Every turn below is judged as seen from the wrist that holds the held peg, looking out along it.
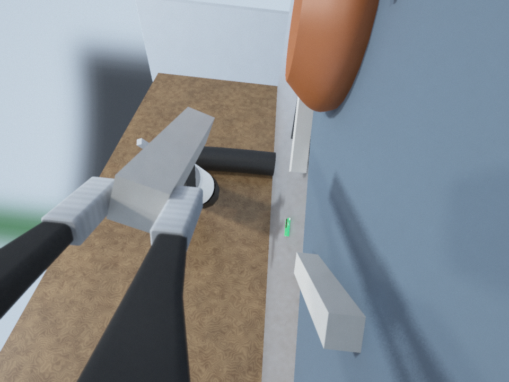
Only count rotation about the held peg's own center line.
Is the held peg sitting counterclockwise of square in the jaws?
No
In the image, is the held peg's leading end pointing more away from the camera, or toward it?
Away
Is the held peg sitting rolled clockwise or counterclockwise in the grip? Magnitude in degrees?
Clockwise, 17°
